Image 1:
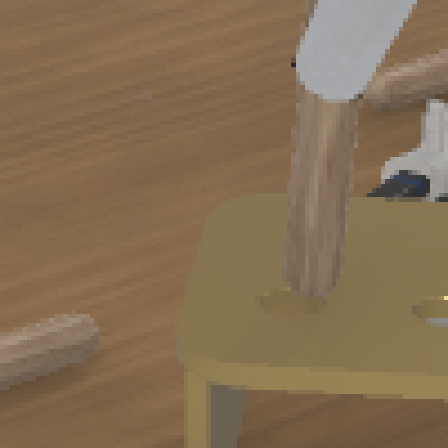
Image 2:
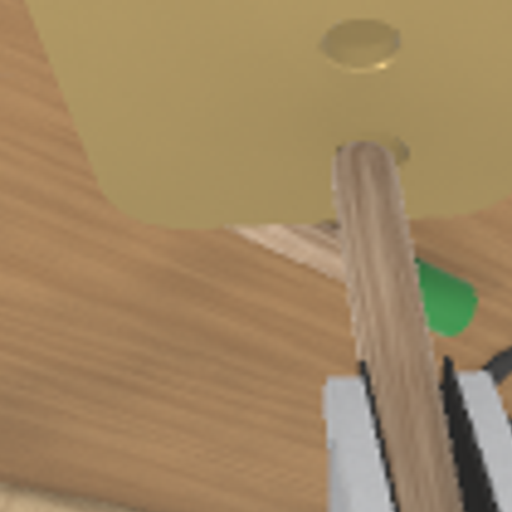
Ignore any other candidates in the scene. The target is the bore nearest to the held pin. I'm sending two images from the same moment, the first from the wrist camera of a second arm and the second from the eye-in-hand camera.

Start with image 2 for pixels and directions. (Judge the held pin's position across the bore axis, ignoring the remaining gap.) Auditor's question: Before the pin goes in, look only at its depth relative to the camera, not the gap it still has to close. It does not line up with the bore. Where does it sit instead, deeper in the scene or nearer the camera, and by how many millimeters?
Nearer the camera, 2.2 mm
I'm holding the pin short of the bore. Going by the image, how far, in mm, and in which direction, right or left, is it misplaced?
1.5 mm, left
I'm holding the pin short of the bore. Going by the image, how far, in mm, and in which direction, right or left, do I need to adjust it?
1.5 mm, right
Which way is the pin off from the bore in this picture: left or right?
left
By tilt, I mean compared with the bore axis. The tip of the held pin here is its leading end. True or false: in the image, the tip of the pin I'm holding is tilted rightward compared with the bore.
False
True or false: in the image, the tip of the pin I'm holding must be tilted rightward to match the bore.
True
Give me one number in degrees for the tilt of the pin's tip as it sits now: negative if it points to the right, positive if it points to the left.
+6°
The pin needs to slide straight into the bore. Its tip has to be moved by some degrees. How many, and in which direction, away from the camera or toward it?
4 degrees, toward the camera.
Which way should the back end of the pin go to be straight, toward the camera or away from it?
Away from the camera, by 4°.
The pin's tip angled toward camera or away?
away
